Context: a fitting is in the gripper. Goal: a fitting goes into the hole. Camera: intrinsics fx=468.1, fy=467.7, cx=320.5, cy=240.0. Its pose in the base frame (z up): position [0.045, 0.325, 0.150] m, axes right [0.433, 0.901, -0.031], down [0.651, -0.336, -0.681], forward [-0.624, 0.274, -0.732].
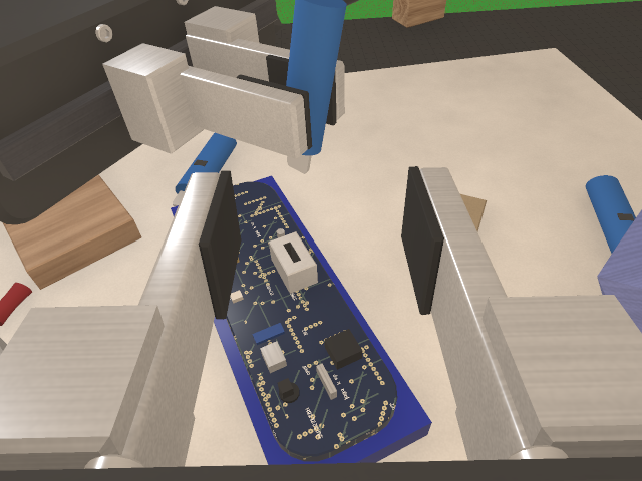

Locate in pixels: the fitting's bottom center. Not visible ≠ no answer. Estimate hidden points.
(297, 169)
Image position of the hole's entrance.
(291, 252)
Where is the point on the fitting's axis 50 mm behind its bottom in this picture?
(319, 10)
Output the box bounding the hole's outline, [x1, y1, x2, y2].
[283, 242, 300, 262]
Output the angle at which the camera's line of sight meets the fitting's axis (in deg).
56.4°
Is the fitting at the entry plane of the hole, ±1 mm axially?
no
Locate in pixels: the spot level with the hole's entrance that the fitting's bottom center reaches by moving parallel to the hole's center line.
(302, 226)
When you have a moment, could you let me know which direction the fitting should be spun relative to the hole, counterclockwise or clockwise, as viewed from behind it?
Clockwise
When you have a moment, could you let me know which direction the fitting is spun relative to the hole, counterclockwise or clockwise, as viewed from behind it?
Counterclockwise
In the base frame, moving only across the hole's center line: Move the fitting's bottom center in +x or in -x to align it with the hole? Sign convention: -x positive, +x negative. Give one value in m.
-0.0101
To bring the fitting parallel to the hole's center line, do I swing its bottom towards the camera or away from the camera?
away
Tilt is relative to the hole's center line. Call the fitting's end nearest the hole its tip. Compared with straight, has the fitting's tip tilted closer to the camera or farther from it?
Closer to the camera.
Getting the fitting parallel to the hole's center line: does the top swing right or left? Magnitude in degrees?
left, 10.9°
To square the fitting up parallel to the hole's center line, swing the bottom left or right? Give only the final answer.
right
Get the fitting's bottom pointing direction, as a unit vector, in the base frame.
[0.00, -0.20, -0.98]
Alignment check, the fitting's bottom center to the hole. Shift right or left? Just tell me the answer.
left
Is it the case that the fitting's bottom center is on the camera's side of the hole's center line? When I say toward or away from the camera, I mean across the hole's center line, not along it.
no
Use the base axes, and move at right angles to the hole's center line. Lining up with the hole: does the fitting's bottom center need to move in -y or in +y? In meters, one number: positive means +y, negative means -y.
-0.0085
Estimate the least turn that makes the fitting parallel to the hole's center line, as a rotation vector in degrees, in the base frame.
[11, 0, 0]
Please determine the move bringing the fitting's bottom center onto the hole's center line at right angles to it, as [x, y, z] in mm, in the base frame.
[10.1, -8.5, 0.0]
